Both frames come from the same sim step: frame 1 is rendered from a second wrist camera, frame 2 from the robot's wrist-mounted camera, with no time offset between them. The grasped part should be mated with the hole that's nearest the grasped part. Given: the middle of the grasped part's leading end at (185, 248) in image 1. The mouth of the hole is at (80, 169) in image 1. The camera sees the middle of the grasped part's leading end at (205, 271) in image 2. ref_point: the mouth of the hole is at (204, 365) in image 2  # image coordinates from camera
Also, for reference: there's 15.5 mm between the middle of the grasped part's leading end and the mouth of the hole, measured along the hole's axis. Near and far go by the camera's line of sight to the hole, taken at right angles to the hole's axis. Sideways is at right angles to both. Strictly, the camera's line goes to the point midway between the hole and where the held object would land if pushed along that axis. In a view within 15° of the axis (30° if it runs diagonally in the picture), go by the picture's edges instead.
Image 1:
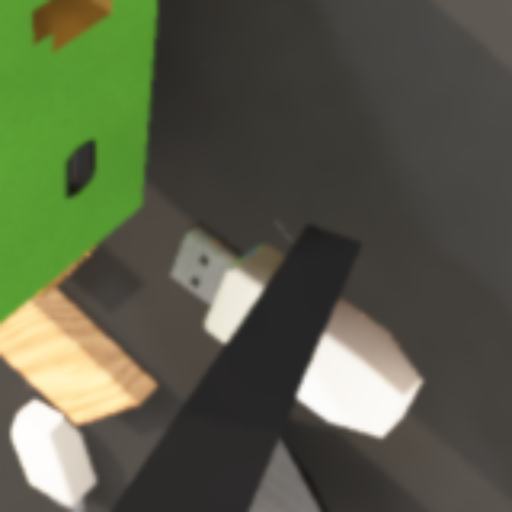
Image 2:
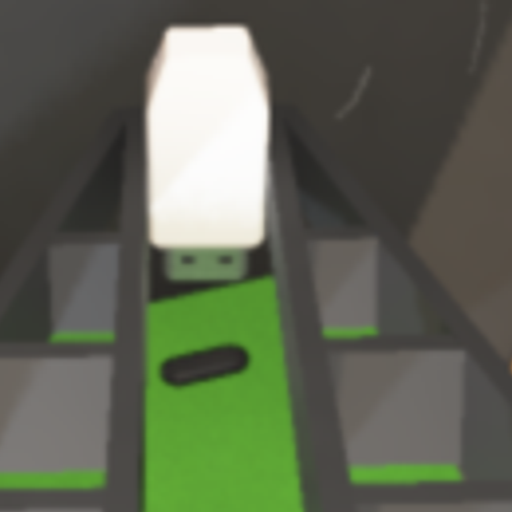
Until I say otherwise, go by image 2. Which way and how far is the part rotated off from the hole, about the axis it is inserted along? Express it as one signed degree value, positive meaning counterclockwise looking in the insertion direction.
-15°
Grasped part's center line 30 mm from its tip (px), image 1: (395, 403)
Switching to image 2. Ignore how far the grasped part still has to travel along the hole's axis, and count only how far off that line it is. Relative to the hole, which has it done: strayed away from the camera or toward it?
toward
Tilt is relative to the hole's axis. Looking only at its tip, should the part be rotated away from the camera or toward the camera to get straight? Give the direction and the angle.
Toward the camera, 3°
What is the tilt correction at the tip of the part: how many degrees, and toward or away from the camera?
3° toward the camera
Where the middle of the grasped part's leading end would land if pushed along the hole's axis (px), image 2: (206, 373)
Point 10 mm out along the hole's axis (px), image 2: (203, 300)
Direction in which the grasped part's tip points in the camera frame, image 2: [0.01, 0.80, 0.60]
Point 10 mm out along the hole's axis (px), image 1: (152, 216)
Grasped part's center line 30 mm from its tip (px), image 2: (207, 50)
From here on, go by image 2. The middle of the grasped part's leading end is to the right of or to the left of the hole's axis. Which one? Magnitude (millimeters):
Right, 0.2 mm
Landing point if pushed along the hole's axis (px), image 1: (72, 175)
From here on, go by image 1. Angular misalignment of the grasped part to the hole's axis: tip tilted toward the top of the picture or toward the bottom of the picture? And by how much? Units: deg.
Up, 3°
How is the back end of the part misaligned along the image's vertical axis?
Tilted down
